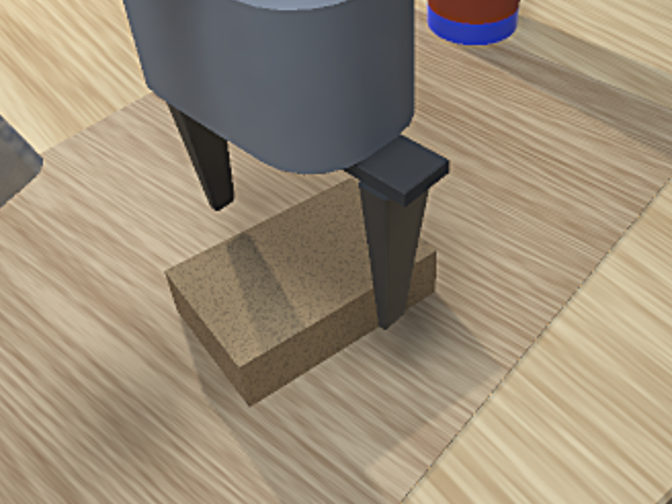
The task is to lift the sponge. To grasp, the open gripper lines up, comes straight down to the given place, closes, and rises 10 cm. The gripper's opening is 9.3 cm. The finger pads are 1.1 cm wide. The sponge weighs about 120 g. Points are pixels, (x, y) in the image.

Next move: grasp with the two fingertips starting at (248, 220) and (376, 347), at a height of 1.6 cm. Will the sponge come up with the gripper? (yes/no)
yes
